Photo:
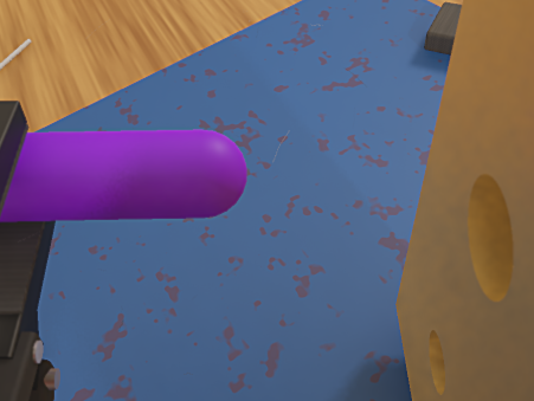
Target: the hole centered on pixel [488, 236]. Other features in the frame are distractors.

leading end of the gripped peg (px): [246, 173]
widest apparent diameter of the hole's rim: 128 px
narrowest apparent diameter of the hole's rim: 44 px
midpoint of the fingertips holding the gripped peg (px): [15, 158]
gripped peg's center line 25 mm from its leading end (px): [134, 175]
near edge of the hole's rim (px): [513, 241]
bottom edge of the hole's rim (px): [492, 300]
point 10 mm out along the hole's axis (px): [428, 238]
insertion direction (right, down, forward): [0.99, -0.05, -0.13]
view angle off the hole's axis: 72°
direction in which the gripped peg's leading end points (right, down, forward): [1.00, -0.02, 0.01]
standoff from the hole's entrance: 43.5 mm
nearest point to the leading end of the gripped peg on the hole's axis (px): [238, 245]
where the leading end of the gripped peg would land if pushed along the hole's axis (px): [448, 162]

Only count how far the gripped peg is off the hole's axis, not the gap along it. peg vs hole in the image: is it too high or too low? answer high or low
high

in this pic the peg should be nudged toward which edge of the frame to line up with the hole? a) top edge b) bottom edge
b

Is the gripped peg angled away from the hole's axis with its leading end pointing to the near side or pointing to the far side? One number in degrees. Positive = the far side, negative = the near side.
8

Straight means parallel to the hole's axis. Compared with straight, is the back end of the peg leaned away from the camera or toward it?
Toward the camera

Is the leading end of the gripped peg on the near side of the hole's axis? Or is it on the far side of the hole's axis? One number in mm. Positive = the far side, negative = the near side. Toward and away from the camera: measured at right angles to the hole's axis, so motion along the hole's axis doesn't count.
21.5

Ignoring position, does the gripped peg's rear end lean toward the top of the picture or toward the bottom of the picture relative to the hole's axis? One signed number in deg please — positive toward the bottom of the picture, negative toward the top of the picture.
-1
